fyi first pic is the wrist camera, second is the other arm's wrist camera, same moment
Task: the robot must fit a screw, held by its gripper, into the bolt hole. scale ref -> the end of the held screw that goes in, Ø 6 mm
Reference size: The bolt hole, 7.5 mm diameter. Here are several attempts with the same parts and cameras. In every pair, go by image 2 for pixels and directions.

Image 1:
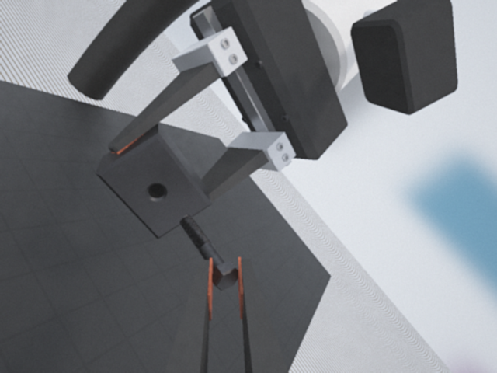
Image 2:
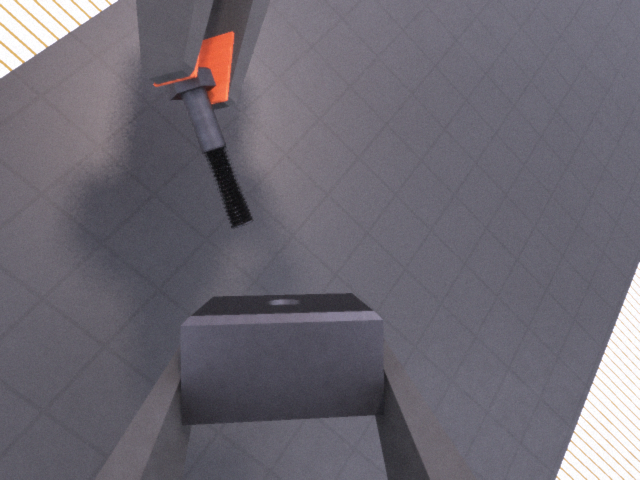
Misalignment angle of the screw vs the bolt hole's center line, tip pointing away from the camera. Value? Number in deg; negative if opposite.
11
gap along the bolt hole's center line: 20 mm

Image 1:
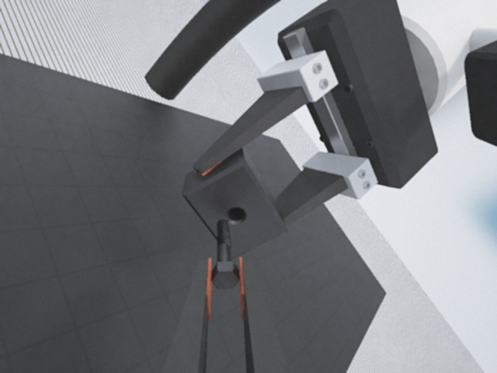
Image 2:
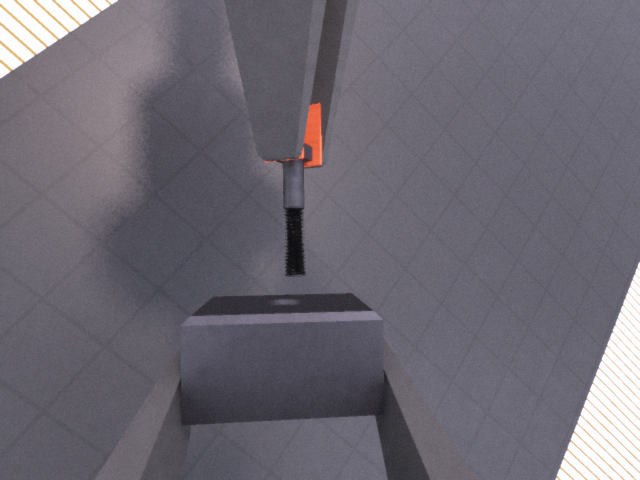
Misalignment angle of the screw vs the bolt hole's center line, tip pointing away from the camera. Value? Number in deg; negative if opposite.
1
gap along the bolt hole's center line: 7 mm
